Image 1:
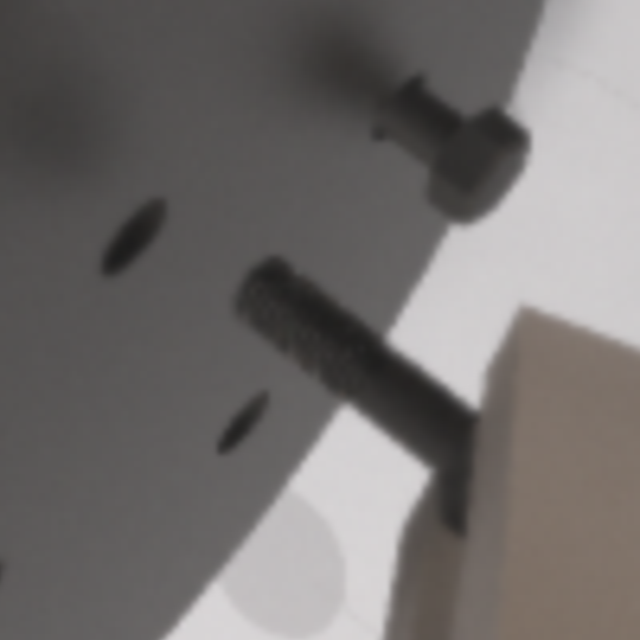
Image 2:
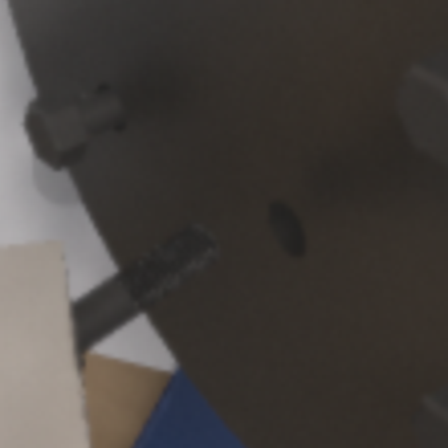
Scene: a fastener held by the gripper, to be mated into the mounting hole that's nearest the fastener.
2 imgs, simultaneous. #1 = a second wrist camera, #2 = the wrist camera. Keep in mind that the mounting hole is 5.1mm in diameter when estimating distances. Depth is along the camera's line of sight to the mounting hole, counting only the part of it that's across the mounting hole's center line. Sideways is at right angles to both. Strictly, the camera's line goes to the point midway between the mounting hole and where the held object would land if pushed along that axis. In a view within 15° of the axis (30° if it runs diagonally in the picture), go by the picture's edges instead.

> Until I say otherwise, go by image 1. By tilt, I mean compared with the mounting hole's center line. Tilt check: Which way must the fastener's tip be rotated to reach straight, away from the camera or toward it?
The tip must be rotated 8° toward the camera.
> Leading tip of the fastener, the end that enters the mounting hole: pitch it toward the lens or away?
Toward the lens
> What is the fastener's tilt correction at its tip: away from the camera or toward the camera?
The tip needs 8° toward the camera.
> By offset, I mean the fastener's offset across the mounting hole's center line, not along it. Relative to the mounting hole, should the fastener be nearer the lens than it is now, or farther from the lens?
Nearer
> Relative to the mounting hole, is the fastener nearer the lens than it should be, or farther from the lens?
Farther
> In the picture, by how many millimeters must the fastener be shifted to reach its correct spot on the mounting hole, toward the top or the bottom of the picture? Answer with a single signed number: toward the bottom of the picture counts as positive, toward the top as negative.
+2.0 mm
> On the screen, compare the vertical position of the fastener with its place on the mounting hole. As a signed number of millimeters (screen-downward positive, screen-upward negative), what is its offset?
-2.0 mm
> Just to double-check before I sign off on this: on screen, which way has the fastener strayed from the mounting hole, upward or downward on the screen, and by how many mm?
Upward, 2.0 mm
